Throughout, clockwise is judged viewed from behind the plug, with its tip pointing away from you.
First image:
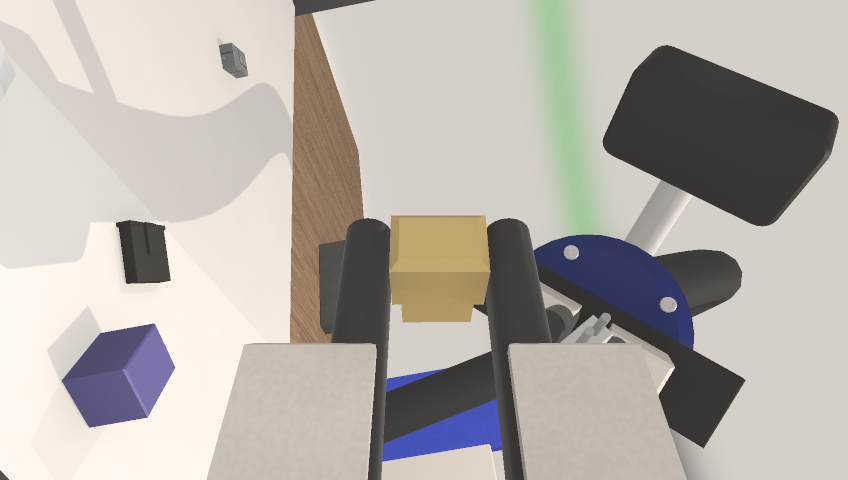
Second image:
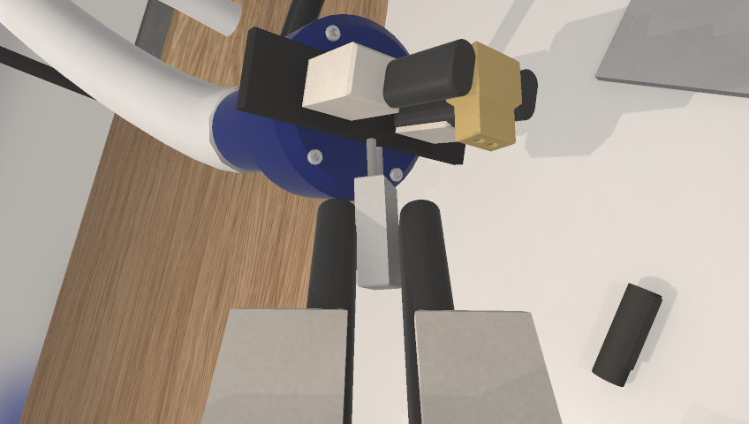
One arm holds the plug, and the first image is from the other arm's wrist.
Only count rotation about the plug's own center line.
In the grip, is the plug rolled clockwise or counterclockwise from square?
Counterclockwise

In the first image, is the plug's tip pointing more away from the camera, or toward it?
Toward

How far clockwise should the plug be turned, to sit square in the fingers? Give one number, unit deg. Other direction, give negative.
17
